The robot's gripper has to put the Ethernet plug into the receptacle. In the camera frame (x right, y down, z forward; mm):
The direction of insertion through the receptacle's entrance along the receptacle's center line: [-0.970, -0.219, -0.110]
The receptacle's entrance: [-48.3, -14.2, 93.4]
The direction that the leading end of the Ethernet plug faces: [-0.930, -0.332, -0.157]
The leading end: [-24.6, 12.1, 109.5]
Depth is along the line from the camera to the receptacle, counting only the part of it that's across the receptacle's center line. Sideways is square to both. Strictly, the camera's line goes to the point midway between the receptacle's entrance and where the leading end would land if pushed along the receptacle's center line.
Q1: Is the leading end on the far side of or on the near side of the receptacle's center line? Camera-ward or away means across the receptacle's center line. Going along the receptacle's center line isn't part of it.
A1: far side

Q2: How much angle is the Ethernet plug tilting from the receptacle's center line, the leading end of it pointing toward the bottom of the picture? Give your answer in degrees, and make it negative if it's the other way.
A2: -7

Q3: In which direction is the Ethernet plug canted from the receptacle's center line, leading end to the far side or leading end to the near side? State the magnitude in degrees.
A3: near side, 3 degrees

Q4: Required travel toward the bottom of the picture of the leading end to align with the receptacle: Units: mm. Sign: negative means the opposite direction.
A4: -19.5
